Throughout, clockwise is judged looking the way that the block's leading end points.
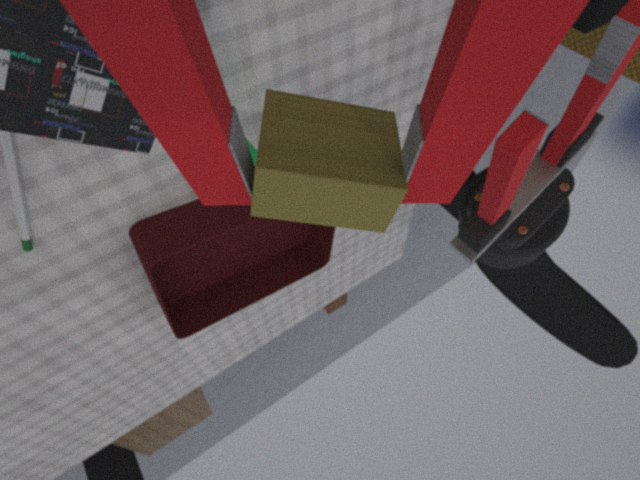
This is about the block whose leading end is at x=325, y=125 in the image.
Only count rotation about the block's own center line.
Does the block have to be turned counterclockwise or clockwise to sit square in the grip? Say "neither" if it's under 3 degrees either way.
Counterclockwise

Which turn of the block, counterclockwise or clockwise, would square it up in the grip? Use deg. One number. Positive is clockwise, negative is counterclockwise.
-12
